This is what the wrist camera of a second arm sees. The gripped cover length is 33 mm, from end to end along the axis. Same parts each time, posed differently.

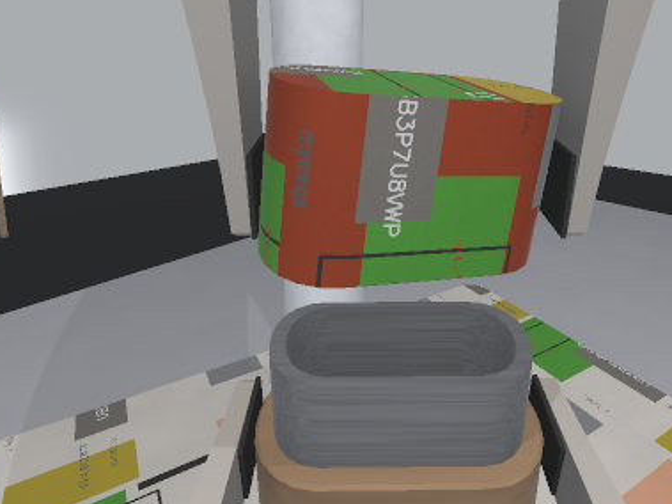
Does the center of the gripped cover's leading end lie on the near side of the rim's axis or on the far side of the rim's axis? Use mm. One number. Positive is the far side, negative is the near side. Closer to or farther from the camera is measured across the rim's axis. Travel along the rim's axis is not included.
8.3
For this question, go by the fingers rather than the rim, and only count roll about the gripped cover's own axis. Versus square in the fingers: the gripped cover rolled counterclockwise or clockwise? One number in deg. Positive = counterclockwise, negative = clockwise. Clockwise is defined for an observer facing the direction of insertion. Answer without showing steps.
17
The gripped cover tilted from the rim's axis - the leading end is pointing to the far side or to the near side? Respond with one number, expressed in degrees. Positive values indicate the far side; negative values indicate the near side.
-2
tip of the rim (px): [400, 337]
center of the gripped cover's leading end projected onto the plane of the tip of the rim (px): [396, 309]

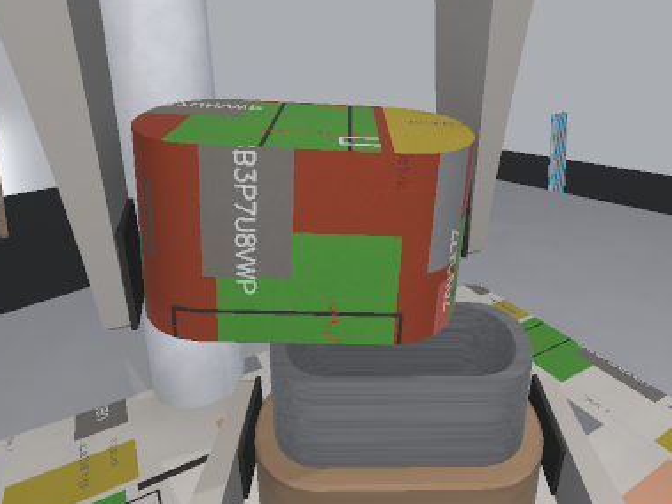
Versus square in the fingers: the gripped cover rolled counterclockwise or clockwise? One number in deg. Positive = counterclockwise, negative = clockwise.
-17
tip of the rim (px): [400, 337]
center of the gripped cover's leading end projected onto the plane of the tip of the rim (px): [306, 338]

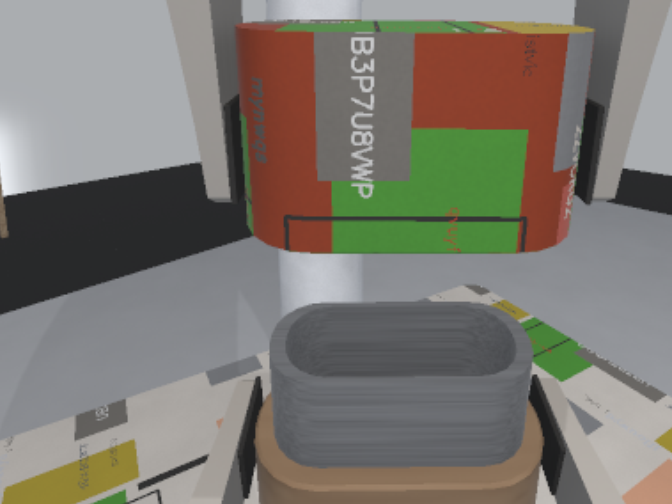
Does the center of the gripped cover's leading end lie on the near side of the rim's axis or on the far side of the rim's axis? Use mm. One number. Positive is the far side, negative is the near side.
-0.2
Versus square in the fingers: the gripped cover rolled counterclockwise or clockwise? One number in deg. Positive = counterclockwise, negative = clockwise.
0
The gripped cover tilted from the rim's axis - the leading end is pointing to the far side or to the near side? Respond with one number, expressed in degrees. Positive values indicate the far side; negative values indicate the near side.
0
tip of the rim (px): [400, 337]
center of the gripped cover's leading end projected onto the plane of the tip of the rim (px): [403, 338]

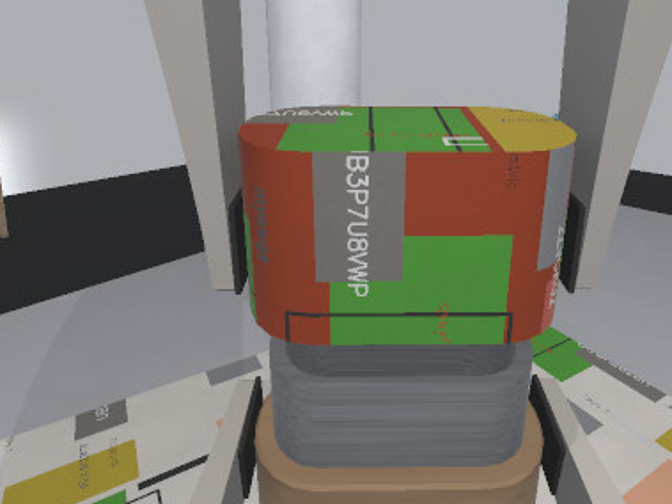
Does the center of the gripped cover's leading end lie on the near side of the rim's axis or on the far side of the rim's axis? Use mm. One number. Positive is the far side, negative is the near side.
0.0
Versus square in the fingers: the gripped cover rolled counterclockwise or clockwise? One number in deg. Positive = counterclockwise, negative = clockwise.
0
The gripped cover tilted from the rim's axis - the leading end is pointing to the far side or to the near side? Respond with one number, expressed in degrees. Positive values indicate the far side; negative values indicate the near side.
0
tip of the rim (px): [400, 337]
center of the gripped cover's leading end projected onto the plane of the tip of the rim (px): [400, 337]

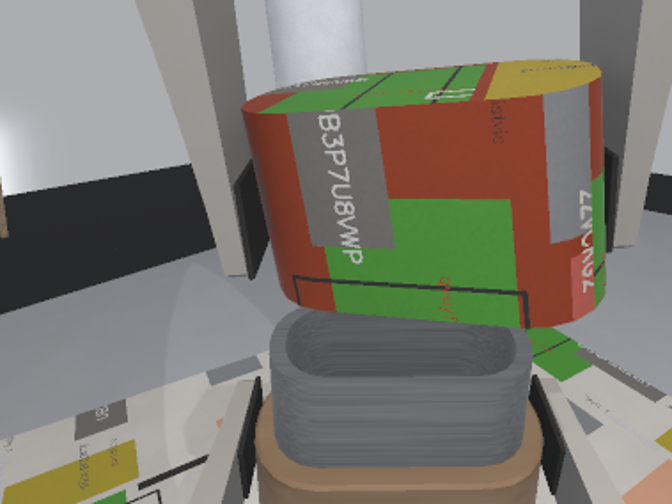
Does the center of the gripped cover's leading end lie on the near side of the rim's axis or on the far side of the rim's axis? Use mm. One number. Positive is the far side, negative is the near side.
-3.7
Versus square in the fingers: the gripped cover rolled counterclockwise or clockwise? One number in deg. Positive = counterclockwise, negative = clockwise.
-19
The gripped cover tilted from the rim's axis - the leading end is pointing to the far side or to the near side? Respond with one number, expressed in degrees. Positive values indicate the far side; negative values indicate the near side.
0
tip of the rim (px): [400, 337]
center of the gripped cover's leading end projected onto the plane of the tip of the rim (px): [426, 354]

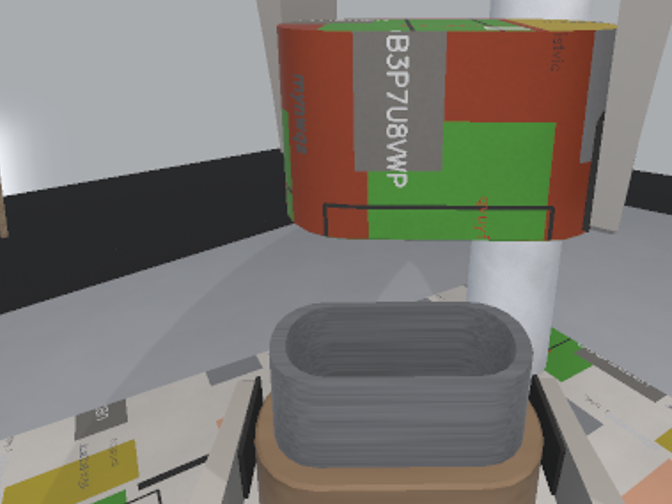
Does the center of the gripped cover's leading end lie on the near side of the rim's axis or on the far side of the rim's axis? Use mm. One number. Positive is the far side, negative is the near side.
4.5
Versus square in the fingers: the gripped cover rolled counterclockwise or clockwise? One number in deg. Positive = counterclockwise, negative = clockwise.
30
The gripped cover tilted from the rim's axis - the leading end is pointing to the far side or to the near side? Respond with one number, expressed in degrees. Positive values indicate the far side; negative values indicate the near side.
0
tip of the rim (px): [400, 337]
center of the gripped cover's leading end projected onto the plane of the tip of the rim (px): [431, 324]
